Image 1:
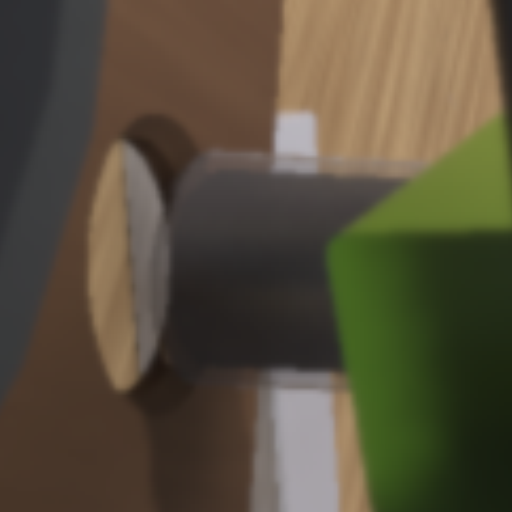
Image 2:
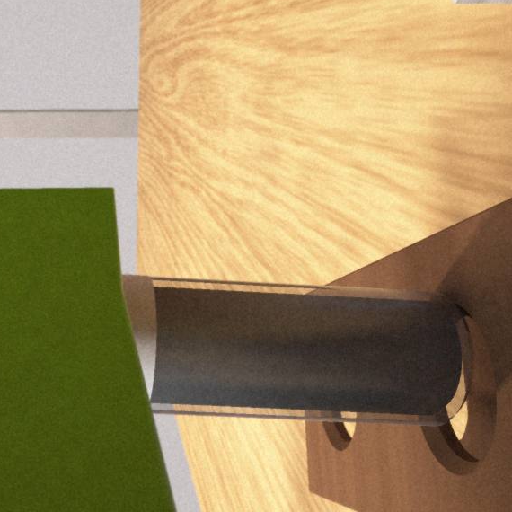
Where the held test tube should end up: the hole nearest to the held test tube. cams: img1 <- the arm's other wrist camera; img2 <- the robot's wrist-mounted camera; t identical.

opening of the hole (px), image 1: [160, 264]
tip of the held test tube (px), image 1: [193, 266]
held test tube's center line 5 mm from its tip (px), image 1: [261, 269]
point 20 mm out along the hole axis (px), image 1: [436, 255]
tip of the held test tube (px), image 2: [438, 358]
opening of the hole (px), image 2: [449, 387]
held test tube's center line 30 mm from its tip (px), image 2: [210, 347]
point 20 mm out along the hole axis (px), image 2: [293, 387]
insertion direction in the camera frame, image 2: [1.00, 0.00, -0.01]
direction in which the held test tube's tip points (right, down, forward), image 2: [1.00, 0.06, 0.05]
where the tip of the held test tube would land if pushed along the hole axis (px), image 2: [445, 358]
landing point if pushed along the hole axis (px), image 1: [182, 266]
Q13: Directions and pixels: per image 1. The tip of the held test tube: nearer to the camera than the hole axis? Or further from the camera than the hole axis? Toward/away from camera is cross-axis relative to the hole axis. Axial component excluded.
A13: further
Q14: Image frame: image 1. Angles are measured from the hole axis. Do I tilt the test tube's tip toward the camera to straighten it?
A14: No.
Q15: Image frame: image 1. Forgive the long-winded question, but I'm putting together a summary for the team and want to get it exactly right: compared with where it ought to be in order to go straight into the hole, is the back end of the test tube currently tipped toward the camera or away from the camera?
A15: Away
